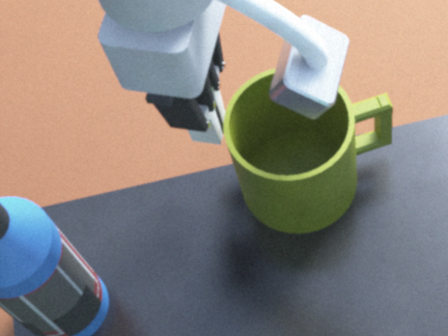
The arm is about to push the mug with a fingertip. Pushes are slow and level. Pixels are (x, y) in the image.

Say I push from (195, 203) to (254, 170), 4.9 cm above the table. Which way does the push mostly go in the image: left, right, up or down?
right

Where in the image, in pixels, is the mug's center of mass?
(303, 155)

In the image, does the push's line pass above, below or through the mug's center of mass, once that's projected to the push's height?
Through it

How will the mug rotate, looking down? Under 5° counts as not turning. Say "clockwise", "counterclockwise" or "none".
none
